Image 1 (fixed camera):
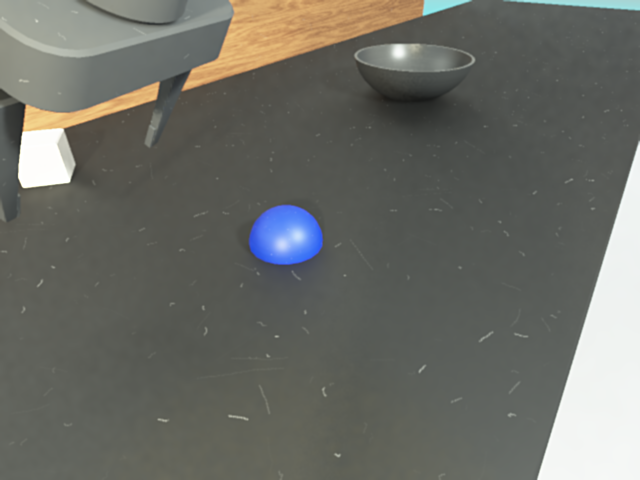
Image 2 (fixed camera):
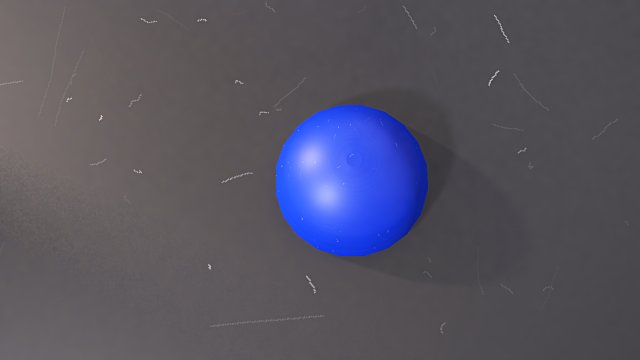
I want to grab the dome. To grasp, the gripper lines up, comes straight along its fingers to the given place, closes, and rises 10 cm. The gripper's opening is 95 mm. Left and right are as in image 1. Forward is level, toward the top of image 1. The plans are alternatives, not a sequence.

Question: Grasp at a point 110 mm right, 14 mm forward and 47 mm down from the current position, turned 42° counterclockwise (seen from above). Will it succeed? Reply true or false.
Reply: true

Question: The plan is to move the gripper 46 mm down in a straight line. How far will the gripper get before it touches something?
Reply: All the way

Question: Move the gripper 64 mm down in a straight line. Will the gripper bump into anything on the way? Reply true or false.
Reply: true

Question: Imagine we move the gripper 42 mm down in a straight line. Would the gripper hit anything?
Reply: No.
